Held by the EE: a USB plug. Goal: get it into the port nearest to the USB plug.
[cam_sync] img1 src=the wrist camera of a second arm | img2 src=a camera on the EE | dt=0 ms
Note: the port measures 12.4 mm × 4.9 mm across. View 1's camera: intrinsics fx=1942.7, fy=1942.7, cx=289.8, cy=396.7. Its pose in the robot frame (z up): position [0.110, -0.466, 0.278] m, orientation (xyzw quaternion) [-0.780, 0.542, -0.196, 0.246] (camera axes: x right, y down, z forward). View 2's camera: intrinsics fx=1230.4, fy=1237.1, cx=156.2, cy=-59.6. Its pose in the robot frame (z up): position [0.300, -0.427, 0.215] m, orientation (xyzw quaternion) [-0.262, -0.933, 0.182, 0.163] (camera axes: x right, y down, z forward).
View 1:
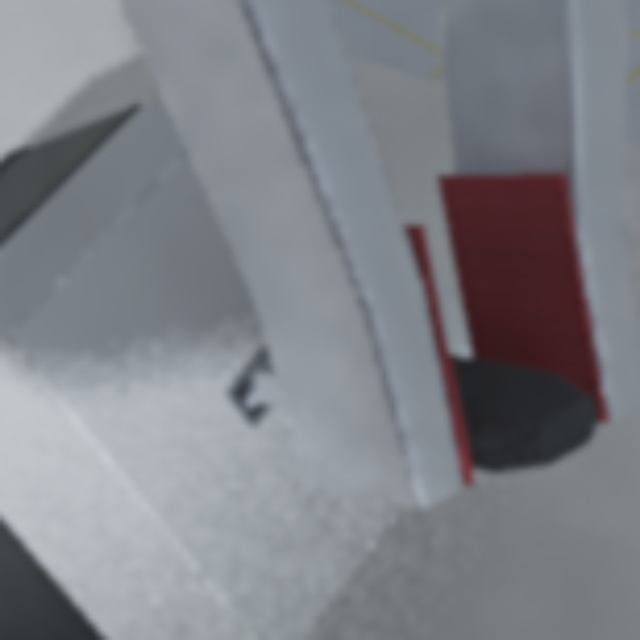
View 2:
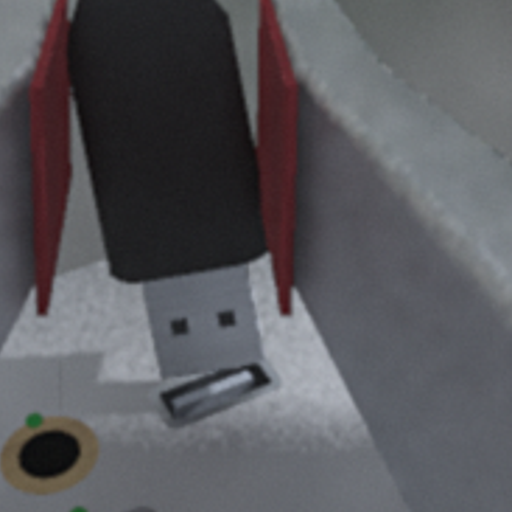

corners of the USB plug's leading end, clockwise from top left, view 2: [162, 363], [265, 346], [266, 363], [160, 381]
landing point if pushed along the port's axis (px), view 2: [215, 388]

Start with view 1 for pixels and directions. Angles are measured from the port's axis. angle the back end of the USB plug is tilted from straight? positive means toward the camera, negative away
-10°

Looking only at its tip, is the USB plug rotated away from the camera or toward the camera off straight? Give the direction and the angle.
Toward the camera, 10°
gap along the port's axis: 3.7 mm

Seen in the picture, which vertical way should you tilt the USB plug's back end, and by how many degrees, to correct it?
Up, 17°

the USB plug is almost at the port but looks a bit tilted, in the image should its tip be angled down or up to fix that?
its tip should be angled down.
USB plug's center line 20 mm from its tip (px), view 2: [178, 192]
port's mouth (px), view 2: [215, 388]
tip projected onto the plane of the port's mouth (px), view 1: [268, 376]
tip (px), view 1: [284, 373]
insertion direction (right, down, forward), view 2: [0.09, 0.92, 0.39]
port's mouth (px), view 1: [268, 376]
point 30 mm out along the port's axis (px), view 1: [417, 348]
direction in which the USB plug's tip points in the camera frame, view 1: [-0.76, -0.16, 0.63]

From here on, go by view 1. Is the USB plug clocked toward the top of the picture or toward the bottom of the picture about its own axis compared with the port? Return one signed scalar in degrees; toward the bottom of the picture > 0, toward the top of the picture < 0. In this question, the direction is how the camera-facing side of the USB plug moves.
-24

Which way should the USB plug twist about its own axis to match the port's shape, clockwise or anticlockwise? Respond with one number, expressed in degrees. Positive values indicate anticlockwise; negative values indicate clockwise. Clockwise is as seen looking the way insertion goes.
24
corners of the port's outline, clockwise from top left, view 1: [283, 332], [303, 359], [252, 420], [231, 392]
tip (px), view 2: [213, 363]

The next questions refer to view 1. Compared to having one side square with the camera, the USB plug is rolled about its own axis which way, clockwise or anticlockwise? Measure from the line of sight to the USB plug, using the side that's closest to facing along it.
anticlockwise
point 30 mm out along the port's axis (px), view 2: [194, 165]
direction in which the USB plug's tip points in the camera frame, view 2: [0.20, 0.98, 0.08]
